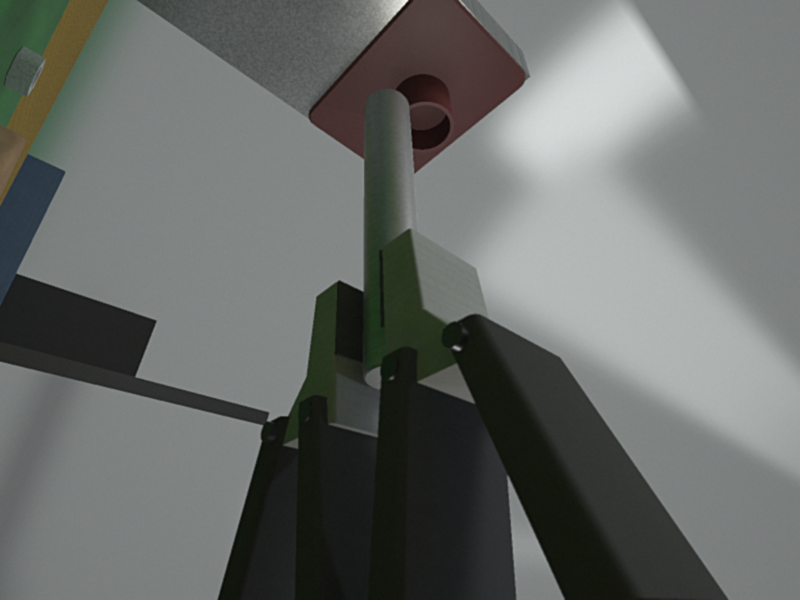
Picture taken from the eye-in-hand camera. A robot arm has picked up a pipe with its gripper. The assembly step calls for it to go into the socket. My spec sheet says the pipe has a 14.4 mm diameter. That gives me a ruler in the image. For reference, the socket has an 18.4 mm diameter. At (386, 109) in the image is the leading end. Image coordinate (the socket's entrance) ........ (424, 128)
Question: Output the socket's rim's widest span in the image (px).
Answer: 53 px
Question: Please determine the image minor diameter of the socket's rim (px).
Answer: 44 px
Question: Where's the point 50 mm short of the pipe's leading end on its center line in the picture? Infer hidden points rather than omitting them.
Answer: (390, 226)
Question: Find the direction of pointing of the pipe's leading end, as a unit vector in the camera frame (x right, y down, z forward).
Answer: [-0.04, -0.83, 0.56]
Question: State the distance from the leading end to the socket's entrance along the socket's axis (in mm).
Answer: 5.9 mm
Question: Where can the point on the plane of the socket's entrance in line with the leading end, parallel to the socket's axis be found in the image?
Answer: (386, 97)
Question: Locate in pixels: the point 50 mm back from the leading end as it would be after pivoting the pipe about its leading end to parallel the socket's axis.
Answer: (390, 226)
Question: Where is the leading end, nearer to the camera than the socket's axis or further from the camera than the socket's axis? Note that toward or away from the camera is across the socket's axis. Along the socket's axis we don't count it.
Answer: Nearer
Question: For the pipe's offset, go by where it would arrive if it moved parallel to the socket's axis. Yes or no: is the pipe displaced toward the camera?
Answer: Yes
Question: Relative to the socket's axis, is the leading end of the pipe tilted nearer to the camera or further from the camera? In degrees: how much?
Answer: 0 degrees
